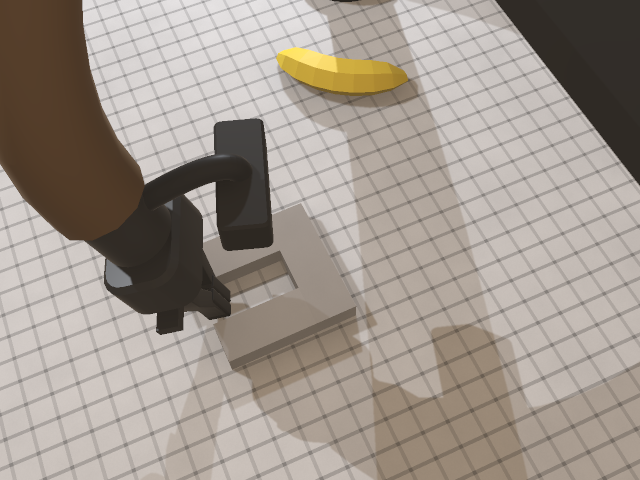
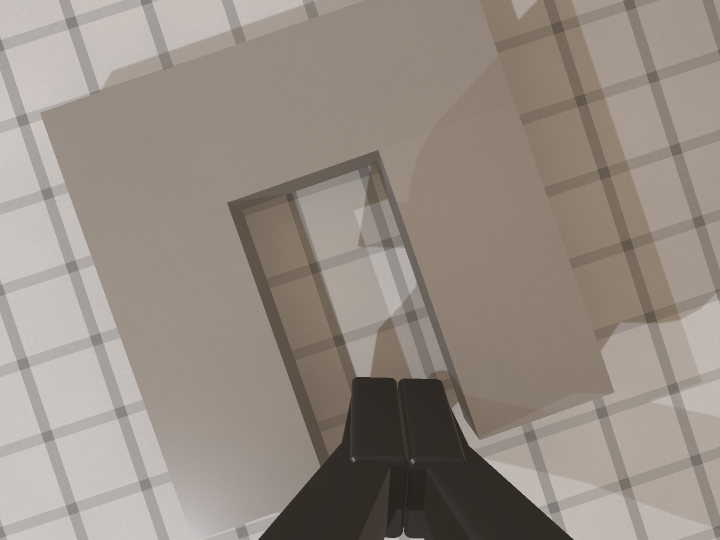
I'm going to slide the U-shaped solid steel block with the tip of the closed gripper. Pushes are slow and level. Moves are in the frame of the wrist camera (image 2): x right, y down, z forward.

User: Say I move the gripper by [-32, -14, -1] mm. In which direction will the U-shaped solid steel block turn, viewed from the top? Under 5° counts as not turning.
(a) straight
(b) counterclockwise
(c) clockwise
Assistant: c
